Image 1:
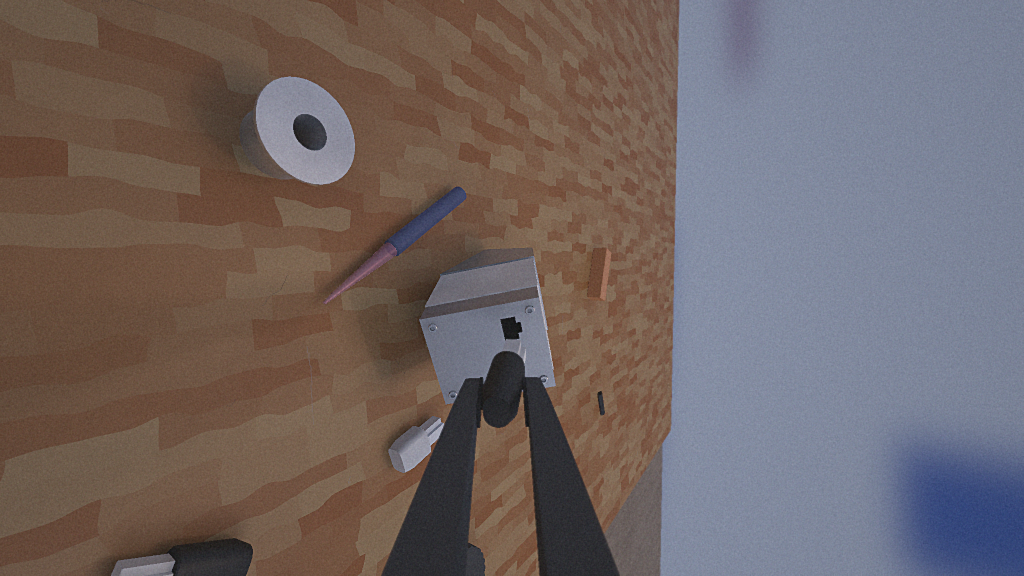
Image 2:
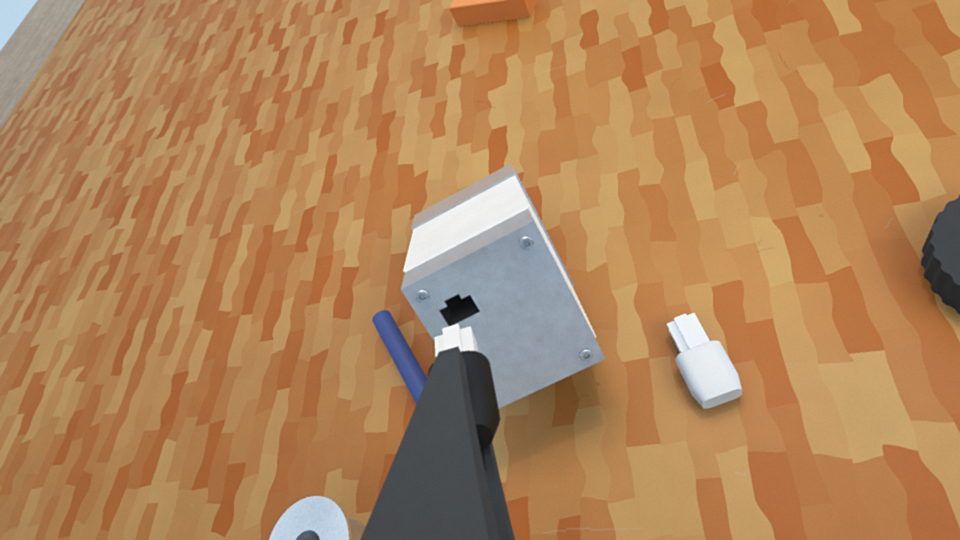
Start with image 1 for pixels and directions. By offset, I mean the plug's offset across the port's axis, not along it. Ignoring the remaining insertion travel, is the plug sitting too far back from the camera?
No.
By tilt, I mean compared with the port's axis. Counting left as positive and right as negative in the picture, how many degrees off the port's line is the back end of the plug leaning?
8°
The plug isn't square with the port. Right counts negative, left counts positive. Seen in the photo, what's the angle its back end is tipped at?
8°
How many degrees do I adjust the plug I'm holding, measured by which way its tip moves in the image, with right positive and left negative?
-8°
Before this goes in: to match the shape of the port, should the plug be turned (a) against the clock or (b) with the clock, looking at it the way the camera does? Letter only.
a
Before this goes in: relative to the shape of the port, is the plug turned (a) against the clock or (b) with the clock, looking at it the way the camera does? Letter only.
b
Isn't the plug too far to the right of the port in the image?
Yes
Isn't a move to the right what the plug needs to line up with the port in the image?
No
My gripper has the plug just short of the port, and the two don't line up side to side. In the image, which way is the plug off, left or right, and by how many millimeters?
Right, 2 mm
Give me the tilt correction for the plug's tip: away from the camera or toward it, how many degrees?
Away from the camera, 2°
